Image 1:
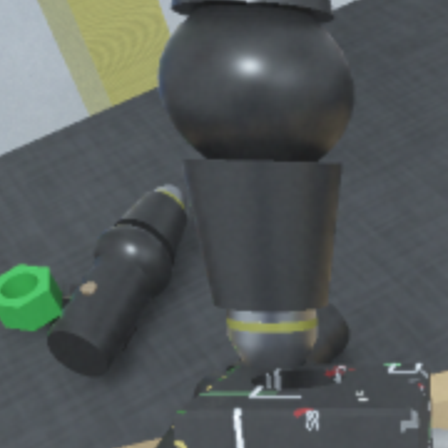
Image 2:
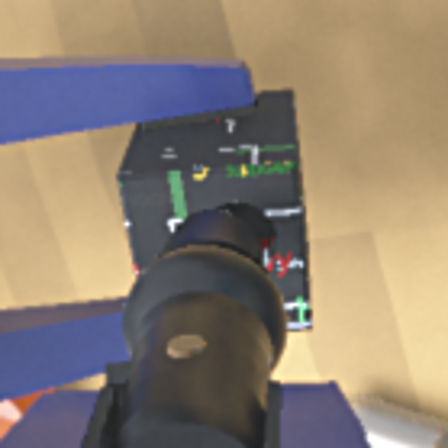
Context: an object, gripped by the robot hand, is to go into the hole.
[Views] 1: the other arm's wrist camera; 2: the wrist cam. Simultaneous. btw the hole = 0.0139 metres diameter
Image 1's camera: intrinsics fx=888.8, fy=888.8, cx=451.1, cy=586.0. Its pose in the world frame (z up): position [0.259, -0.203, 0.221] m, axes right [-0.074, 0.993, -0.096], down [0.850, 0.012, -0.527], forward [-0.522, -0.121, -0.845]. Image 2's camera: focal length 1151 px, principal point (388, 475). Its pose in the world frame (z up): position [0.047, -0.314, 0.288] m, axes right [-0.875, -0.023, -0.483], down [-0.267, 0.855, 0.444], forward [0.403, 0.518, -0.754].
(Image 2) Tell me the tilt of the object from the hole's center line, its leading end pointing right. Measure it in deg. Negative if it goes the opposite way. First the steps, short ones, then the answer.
Leading end at (216, 234)
50 mm back along its center line: (200, 377)
If it were straight, that would be at (197, 363)
The difference has a component of 4.1 px right
At about 7.27 px/mm, that's 4.1 / 7.27 = 0.6 mm
Its back end leans asin(0.6 / 50) = 1° that way, so its leading end points left
Answer: -1

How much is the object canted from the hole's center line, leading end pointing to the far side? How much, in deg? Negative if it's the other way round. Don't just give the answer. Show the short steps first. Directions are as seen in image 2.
Leading end at (216, 234)
50 mm back along its center line: (200, 377)
If it were straight, that would be at (197, 363)
The difference has a component of 13.3 px to the far side
At about 6.38 px/mm, that's 13.3 / 6.38 = 2.1 mm
Its back end leans asin(2.1 / 50) = 2° that way, so its leading end points to the near side
Answer: -2

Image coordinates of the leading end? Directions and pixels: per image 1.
(274, 363)

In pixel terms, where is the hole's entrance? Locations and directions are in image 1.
(297, 378)

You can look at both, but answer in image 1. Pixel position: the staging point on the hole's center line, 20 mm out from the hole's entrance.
(284, 236)

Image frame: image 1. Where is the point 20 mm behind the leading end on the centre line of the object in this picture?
(265, 214)

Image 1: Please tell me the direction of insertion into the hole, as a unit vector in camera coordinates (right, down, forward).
[0.02, 0.91, 0.42]

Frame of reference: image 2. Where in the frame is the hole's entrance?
(238, 239)

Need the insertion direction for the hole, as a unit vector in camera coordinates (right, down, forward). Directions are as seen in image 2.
[-0.08, -0.54, 0.84]

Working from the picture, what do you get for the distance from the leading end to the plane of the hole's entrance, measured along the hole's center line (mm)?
3.0

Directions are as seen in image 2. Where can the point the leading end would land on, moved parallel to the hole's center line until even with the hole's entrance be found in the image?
(217, 228)

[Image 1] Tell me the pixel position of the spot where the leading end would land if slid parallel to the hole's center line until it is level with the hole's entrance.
(277, 384)

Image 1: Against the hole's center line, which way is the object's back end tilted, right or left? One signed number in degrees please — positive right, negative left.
2

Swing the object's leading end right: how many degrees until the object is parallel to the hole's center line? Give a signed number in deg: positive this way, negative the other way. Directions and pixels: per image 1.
2

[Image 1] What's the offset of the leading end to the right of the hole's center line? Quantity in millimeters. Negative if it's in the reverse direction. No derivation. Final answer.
-3.1
